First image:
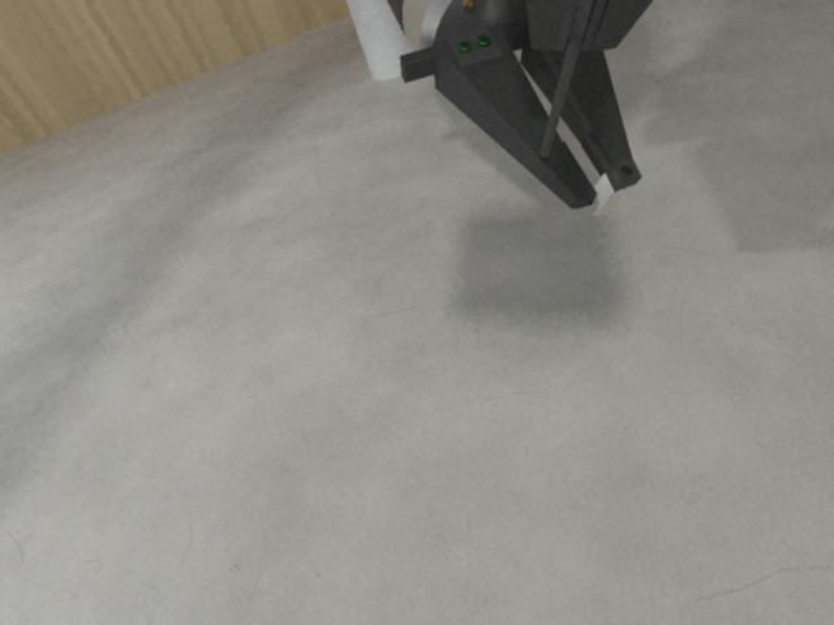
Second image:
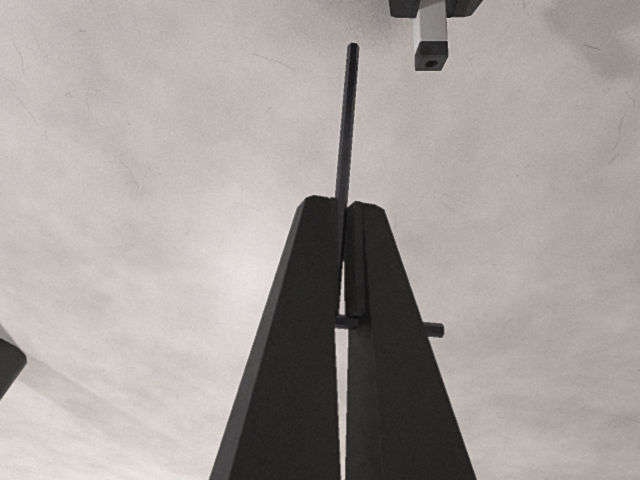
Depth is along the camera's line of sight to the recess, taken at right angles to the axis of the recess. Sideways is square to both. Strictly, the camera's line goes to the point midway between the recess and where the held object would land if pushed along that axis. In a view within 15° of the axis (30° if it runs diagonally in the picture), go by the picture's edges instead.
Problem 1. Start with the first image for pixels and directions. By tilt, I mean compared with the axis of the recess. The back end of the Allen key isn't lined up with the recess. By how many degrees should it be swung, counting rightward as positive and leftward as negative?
+5.6°

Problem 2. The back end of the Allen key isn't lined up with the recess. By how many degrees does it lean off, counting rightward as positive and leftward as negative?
-5.6°

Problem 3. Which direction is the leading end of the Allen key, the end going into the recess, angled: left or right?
right

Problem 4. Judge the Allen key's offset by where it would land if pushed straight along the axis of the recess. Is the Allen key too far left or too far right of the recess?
left

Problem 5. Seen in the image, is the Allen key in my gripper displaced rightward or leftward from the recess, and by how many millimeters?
Leftward, 25.2 mm

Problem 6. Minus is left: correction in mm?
25.2 mm
